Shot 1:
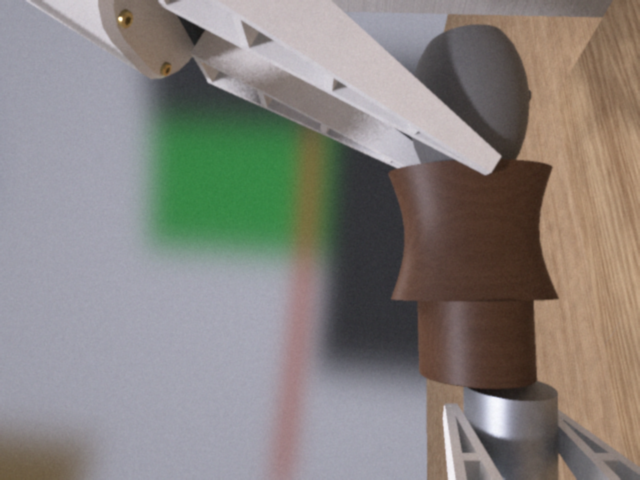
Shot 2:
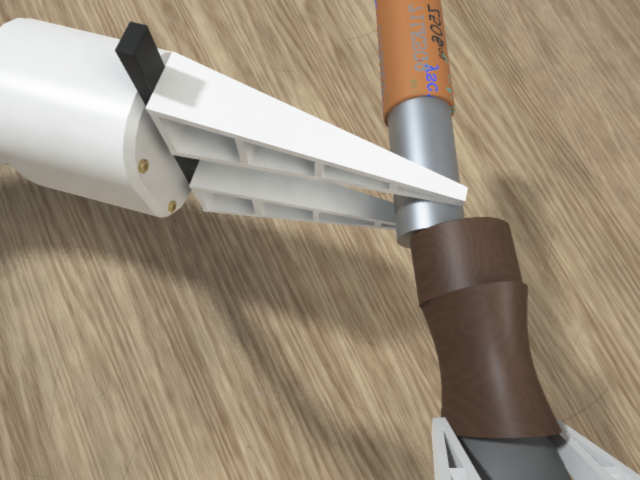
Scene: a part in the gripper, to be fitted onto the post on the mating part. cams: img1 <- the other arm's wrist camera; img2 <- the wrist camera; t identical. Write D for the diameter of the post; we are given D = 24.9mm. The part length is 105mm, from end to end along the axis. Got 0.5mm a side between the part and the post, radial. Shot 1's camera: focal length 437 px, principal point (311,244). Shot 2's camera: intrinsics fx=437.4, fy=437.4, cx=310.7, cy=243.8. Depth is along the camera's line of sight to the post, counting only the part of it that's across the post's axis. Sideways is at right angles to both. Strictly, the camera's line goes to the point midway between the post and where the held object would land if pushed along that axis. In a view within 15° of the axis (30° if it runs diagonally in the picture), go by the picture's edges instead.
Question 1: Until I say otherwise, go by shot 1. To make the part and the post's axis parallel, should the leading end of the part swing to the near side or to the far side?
Far side
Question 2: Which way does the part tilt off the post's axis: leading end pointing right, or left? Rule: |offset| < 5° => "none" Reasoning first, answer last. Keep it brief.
Leading end at (475,375)
50 mm back along its center line: (470,213)
If it were straight, that would be at (474,212)
The difference has a component of 5.1 px left
At about 3.41 px/mm, that's 5.1 / 3.41 = 1.5 mm
Its tail end leans asin(1.5 / 50) = 2° that way, so its leading end points right
So: none
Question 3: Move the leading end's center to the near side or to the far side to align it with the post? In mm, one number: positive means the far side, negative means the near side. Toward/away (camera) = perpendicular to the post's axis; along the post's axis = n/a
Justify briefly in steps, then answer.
Shot 1: leading end at (475,375), post at (508,386)
Shot 2: leading end at (458,235), post at (431,238)
Let g be the gap along the axis, d the offset away from shot 1's camera, and s the offset to the right in shot 1
s ≈ -9.1 mm
In shot 1 it looks 2.2 mm out along the axis: 0.96 g + 0.27 d + 0.01 s = 2.2
In shot 2 it looks 9.2 mm across the axis (right is positive): 0.77 d - 0.63 s = 9.2
Solving: g = 1.1 mm, d = 4.5 mm
So: -4.5
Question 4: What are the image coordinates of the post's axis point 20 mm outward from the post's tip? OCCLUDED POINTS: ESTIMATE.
(508,317)
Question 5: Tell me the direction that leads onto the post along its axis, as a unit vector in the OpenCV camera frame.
[0.00, 1.00, -0.01]
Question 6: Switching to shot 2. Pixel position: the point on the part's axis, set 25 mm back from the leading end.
(471,305)
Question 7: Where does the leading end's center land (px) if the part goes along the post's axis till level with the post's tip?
(457,232)
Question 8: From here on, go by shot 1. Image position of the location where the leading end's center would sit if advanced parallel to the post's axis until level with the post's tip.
(475,378)
